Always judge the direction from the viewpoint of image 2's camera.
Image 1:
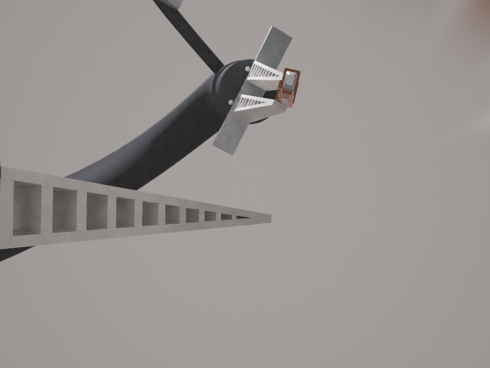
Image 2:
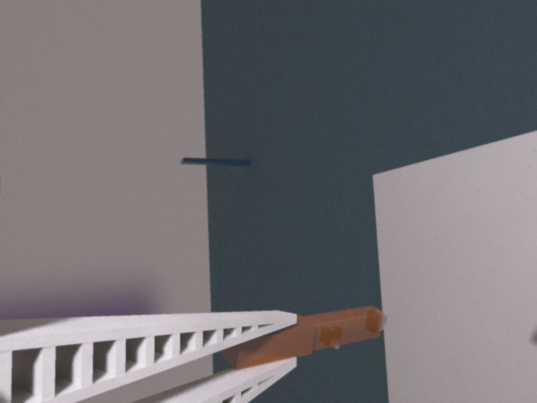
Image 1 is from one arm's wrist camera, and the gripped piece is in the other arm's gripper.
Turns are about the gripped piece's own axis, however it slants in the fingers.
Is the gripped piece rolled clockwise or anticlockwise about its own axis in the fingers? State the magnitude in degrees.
Clockwise, 14 degrees
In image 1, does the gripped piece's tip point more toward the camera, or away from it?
Toward
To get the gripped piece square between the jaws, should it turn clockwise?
No
